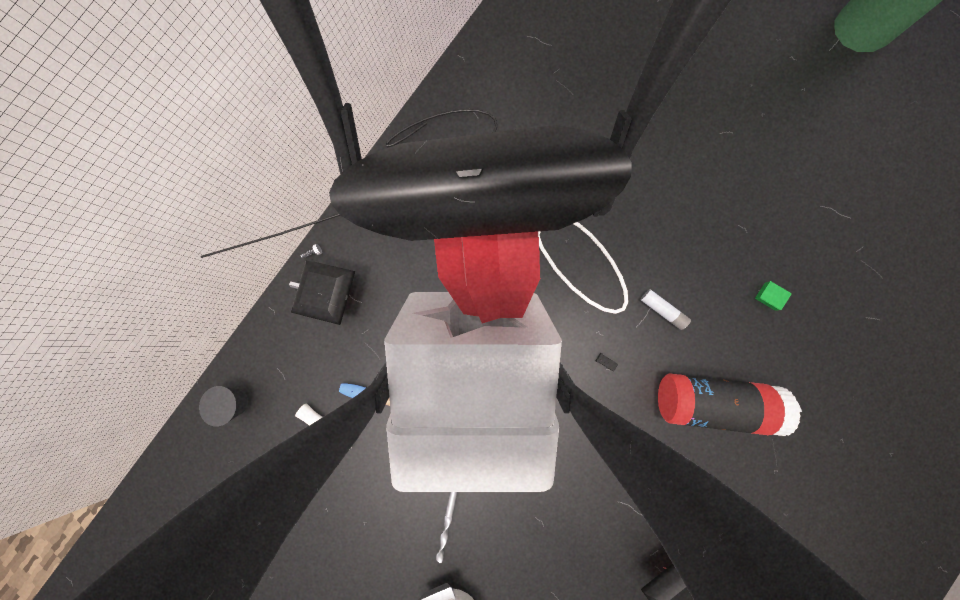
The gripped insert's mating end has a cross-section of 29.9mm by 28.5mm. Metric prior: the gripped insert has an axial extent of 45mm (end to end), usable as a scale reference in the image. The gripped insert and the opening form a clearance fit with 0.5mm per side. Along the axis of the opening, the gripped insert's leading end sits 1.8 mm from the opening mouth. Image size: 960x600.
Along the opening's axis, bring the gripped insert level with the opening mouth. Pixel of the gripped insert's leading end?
(495,318)
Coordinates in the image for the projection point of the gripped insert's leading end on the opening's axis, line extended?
(473,307)
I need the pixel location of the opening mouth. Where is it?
(473,313)
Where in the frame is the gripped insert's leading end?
(495,312)
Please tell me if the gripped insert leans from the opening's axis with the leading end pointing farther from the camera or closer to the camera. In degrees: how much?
closer, 4°
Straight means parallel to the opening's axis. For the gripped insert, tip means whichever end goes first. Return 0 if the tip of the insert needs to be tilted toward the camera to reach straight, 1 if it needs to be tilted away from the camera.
1
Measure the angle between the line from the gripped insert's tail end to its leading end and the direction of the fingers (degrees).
32°
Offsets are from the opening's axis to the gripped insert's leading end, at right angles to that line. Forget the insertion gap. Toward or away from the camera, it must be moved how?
Away from the camera
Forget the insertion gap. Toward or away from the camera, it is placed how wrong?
Too much toward the camera
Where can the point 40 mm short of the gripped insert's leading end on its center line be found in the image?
(484,164)
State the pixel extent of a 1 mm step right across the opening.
3.3
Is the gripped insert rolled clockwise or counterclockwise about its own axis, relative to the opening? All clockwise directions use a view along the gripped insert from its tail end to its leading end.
clockwise
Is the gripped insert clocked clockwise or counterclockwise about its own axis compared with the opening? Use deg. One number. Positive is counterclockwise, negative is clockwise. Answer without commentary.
-8
